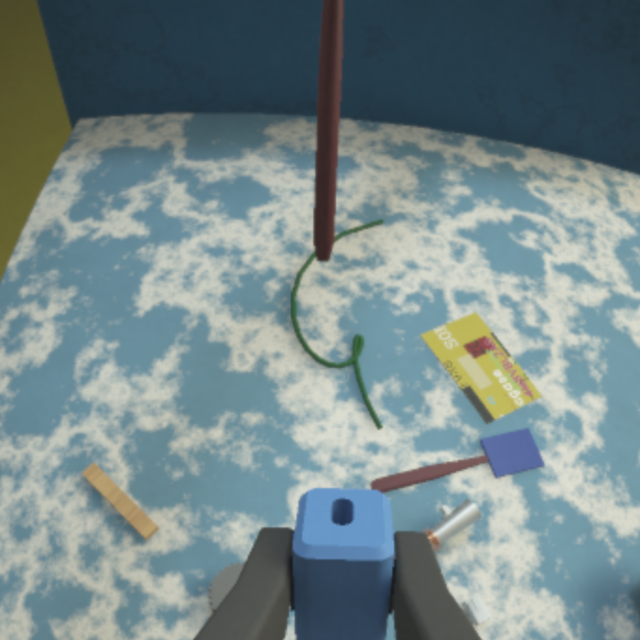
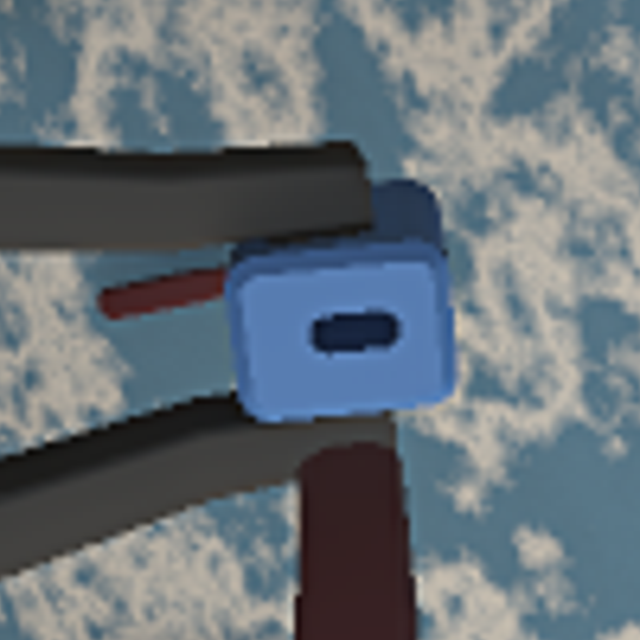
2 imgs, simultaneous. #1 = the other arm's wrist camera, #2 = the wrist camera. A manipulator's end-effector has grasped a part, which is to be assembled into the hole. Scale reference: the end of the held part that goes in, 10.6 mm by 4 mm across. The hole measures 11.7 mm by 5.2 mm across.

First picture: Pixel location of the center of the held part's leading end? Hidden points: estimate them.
(323,259)
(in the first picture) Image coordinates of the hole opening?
(342,511)
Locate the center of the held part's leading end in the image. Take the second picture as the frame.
(349,454)
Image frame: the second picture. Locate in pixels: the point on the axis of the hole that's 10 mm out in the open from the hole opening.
(354,356)
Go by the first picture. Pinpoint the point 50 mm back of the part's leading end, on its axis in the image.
(332,12)
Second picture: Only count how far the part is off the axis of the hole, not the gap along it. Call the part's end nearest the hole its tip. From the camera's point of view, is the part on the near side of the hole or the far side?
The near side.
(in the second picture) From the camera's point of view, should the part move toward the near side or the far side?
Toward the far side.
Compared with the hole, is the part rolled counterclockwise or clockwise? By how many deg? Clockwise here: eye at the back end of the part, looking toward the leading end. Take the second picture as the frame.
counterclockwise, 2.4°
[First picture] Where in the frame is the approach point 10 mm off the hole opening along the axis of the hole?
(343,474)
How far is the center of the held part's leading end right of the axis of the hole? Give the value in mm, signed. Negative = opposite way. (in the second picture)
-1
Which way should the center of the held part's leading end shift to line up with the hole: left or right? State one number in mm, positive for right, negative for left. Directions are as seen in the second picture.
1
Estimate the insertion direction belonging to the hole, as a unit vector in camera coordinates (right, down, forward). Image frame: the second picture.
[0.02, -0.51, 0.86]
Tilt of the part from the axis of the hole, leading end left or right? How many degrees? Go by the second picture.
left, 1.1°
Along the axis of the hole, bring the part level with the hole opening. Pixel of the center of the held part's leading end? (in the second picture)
(350,294)
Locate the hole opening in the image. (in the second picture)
(354,332)
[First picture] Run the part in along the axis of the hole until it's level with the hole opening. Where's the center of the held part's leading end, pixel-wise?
(320,510)
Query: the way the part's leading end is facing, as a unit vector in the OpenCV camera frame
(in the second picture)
[0.00, -0.52, 0.85]
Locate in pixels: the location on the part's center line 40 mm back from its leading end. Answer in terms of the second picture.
(356,625)
